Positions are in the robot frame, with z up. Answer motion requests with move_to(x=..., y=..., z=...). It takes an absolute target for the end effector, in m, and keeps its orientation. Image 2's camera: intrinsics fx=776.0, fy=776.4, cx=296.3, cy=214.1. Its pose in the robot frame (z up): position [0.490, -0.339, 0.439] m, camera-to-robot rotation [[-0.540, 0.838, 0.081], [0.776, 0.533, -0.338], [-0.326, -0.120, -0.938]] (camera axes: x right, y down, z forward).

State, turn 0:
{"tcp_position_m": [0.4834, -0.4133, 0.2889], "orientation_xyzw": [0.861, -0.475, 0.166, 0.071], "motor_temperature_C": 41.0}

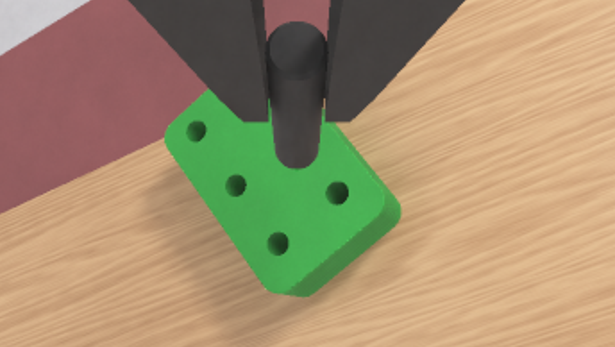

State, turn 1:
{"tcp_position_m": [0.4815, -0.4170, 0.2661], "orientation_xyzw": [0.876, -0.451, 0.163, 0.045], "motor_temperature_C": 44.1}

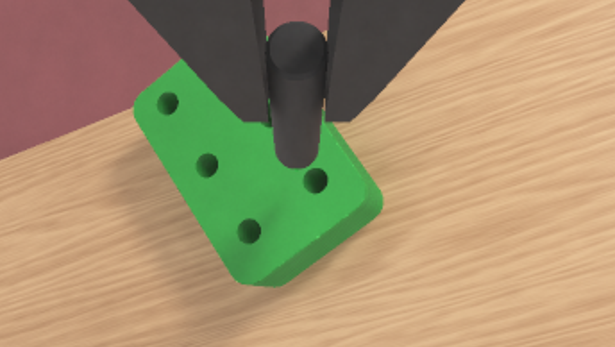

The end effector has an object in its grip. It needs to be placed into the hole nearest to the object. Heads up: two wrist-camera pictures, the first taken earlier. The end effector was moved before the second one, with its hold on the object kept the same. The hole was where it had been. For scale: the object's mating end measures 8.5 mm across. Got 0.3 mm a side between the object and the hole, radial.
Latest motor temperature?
44.1 C
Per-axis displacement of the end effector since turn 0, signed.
[-0.0019, -0.0037, -0.0228]
